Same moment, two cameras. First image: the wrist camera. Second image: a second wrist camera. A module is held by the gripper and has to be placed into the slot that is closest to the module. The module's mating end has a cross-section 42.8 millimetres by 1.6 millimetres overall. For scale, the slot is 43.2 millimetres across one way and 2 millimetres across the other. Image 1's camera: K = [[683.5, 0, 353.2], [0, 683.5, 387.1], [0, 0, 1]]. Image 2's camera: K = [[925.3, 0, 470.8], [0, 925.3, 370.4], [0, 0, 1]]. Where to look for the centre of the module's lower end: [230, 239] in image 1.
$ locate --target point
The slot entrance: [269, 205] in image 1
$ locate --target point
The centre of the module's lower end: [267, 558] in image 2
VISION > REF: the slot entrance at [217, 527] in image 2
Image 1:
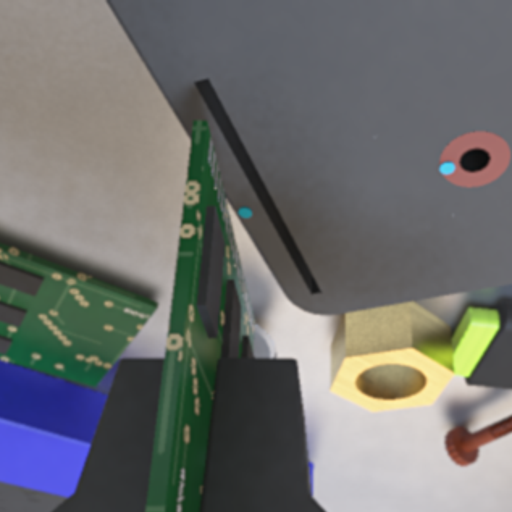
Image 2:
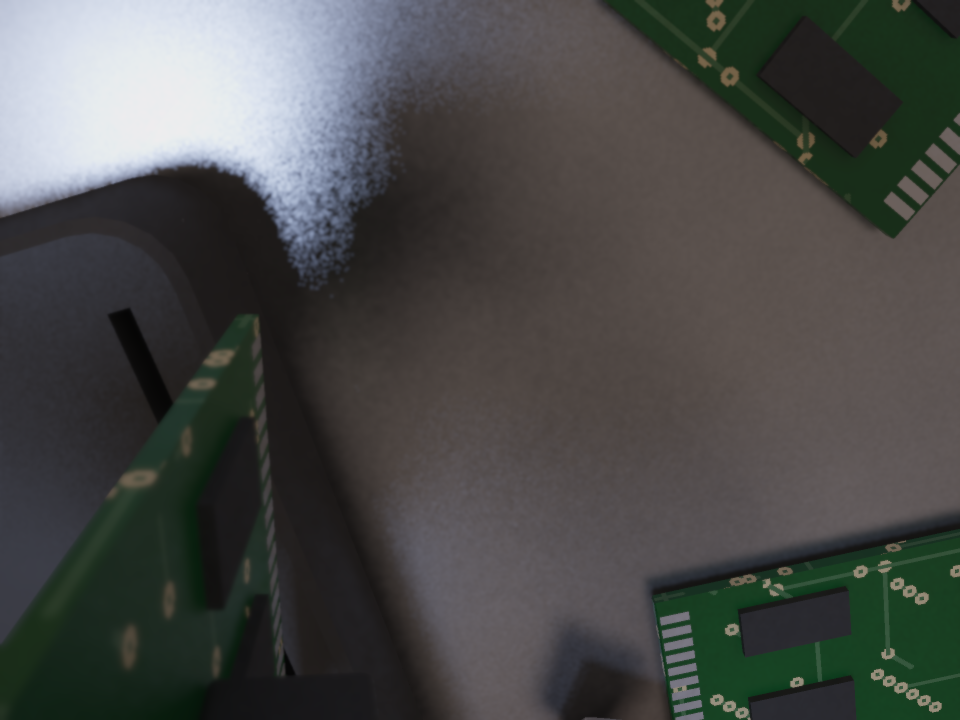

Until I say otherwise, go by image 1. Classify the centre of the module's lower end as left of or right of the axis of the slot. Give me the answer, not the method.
Left
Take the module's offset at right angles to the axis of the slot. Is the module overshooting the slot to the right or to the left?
left
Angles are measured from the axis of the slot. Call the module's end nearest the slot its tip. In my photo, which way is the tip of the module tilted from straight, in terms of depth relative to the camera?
Toward the camera
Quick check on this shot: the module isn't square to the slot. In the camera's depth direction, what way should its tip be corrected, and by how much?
Away from the camera, 3°
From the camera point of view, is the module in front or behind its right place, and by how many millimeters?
Behind, 1.5 mm
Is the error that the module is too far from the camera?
Yes
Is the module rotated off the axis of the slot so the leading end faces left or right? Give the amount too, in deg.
2° left
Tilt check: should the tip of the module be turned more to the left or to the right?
right
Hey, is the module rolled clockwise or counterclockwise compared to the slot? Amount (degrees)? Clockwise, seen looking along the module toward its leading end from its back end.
16° clockwise
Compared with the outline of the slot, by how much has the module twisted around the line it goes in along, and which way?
Clockwise, 16°.
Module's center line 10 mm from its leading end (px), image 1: [225, 296]
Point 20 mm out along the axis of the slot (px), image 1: [260, 315]
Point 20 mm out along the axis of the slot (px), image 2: [166, 676]
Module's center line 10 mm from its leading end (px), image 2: [246, 626]
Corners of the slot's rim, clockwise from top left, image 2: [107, 314], [130, 307], [309, 704], [290, 709]
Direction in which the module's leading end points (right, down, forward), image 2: [-0.05, -0.32, 0.95]
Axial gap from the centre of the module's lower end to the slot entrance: 6.1 mm
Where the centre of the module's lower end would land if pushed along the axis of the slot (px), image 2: [276, 521]
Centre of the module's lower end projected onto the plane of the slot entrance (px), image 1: [233, 208]
